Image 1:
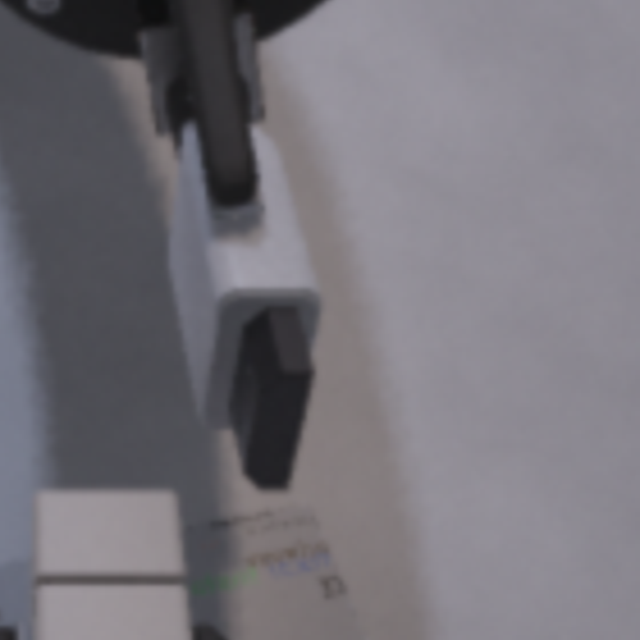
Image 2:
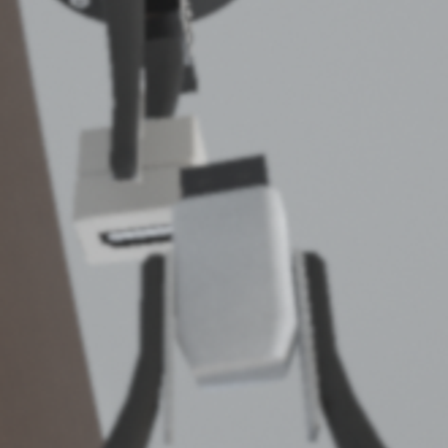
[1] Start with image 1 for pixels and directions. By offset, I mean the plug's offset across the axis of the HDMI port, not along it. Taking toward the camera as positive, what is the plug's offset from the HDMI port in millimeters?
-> 14.5 mm

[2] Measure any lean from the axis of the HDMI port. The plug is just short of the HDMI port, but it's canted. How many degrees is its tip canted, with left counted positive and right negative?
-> -3°

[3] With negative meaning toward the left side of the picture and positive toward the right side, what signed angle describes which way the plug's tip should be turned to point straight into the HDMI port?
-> -3°

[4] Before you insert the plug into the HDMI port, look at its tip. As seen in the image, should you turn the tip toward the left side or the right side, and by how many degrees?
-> The left side, 3 degrees

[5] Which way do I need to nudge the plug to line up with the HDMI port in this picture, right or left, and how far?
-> Left, 16.7 mm

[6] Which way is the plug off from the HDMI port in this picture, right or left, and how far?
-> Right, 16.7 mm

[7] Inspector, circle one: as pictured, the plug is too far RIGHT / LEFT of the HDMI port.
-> Right
